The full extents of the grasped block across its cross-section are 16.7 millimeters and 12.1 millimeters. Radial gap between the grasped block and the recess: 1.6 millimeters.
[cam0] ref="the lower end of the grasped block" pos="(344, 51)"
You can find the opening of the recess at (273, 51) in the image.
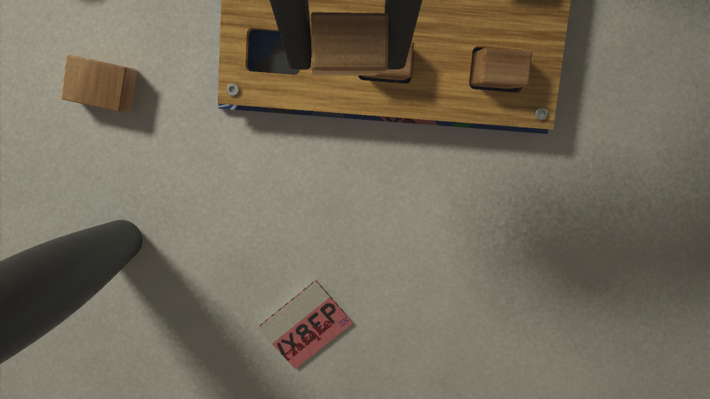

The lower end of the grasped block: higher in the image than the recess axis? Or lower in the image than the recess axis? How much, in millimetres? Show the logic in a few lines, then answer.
Leading end at (344, 51), recess at (273, 51)
Gap along the axis ≈ 61.1 mm
Pushed straight in, it lands at (344, 68)
Its miss has a component of 17.0 px toward the bottom of the picture
Scale that way ≈ 2.82 px/mm
Offset = 17.0 / 2.82 = 6.0 mm
So: 6.0 mm lower

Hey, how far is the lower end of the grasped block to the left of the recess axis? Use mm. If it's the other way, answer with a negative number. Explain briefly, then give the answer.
Leading end at (344, 51), recess at (273, 51)
Gap along the axis ≈ 61.1 mm
Pushed straight in, it lands at (344, 68)
Its miss has a component of 71.0 px right
Scale that way ≈ 2.75 px/mm
Offset = 71.0 / 2.75 = 25.8 mm
So: -25.8

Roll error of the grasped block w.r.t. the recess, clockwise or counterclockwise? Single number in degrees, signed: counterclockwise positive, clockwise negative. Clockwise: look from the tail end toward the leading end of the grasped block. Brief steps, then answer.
Across its leading end, its midline runs from (314, 51) to (374, 51)
Matched to the recess, that would run from (314, 48) to (374, 54)
So it's rolled about 4° counterclockwise
So: 4

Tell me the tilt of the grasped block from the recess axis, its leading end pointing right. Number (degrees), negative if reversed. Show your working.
Leading end at (344, 51)
20 mm back along its center line: (349, 42)
If it were straight, that would be at (344, 42)
The difference has a component of 5.3 px right
At about 4.56 px/mm, that's 5.3 / 4.56 = 1.2 mm
Its tail end leans asin(1.2 / 20) = 3° that way, so its leading end points left
So: -3

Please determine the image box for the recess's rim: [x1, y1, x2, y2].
[245, 27, 302, 75]

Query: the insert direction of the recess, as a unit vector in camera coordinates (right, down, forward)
[-0.02, -0.17, 0.99]

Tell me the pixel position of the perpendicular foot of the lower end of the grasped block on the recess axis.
(241, 26)

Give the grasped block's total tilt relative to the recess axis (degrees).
3
